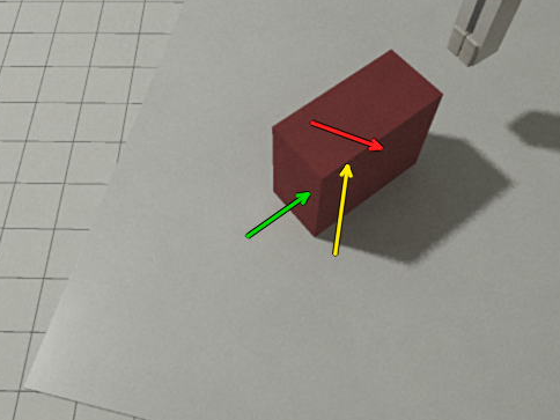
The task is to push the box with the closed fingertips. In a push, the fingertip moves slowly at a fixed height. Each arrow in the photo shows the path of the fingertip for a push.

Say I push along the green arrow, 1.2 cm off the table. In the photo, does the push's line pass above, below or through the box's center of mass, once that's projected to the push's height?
Through it

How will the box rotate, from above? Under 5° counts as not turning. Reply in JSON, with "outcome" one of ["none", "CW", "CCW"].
{"outcome": "none"}
